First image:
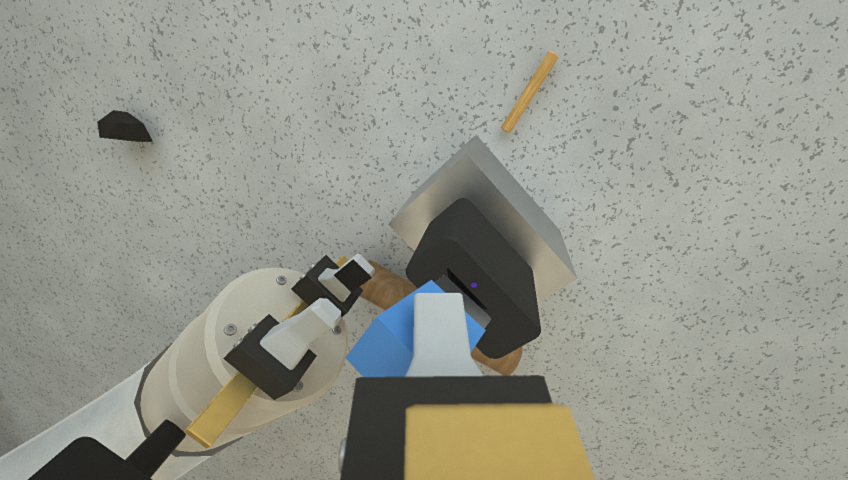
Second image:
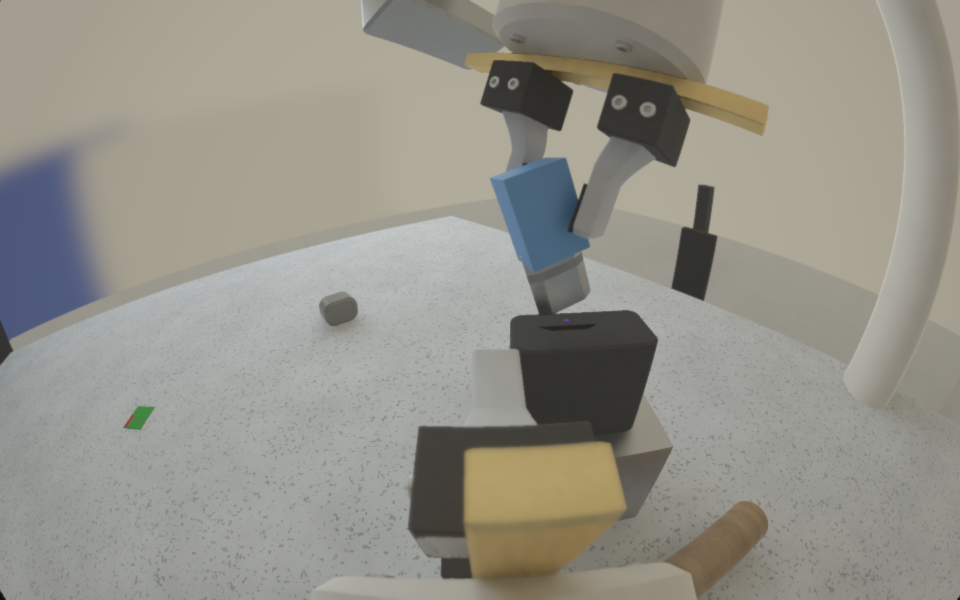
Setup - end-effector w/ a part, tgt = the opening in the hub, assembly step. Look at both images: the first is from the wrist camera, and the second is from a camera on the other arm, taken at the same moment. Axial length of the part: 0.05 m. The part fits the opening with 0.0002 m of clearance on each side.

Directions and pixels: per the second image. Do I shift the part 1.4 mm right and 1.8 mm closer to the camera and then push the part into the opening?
Not yet. Tilt the part's back end 17 deg right and 6 deg farther from the camera, pivoting on its tip. Turn it 13 deg clockwise, as seen from its back end. Then make that move, and guide it straight in.

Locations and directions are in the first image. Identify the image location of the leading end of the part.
(465, 298)

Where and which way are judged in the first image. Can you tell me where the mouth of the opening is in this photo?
(464, 291)

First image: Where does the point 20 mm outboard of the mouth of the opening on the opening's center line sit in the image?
(458, 325)

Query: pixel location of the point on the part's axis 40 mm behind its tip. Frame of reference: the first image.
(412, 351)

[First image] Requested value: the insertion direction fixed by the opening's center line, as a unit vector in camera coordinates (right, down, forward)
[0.20, -0.41, 0.89]

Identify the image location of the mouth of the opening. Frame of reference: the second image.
(569, 327)

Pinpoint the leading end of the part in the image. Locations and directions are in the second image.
(567, 305)

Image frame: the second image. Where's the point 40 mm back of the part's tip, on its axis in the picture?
(536, 197)

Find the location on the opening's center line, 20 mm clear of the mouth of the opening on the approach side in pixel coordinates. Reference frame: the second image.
(574, 275)

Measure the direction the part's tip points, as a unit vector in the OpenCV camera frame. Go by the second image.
[0.34, 0.84, 0.42]

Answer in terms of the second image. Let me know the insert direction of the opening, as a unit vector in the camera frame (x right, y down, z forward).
[0.02, 0.90, 0.43]

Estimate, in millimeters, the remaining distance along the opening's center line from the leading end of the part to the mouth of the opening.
7.9 mm

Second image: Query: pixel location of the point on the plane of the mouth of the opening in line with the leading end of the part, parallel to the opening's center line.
(565, 324)

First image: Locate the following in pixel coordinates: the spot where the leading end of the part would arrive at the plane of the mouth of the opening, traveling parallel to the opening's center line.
(467, 286)
